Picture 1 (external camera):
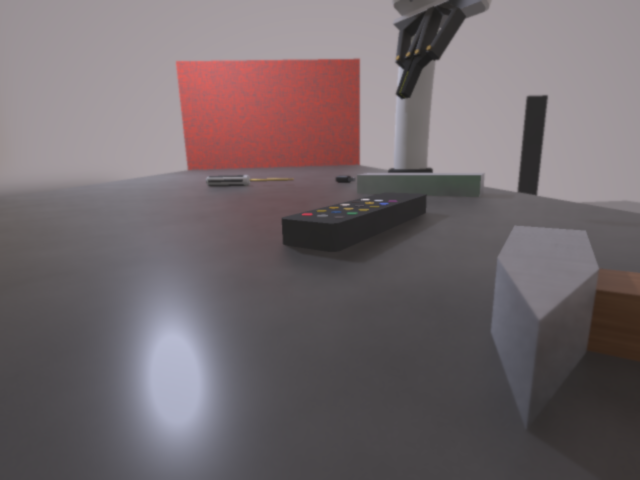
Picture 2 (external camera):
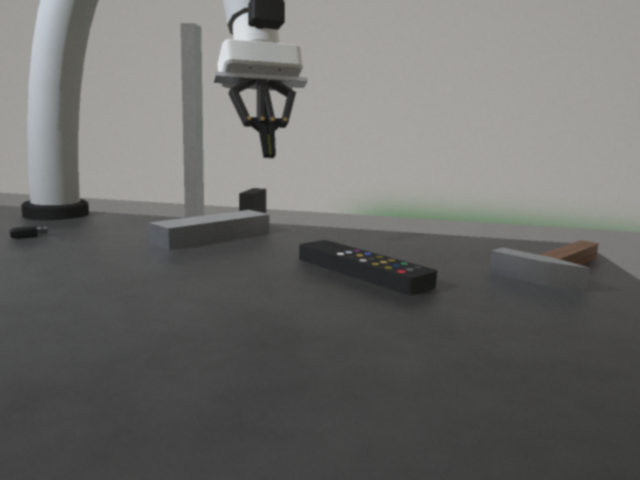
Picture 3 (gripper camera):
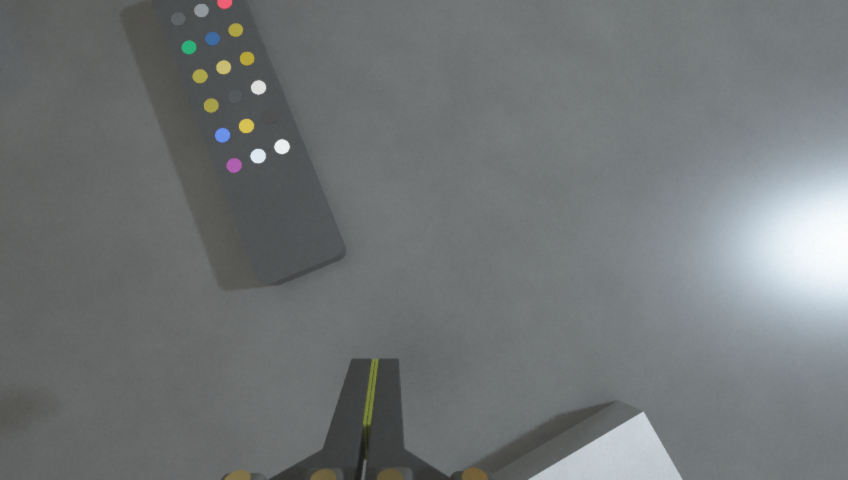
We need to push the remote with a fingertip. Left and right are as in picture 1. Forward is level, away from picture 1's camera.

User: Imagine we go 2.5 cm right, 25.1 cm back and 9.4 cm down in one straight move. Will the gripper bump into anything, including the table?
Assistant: No.
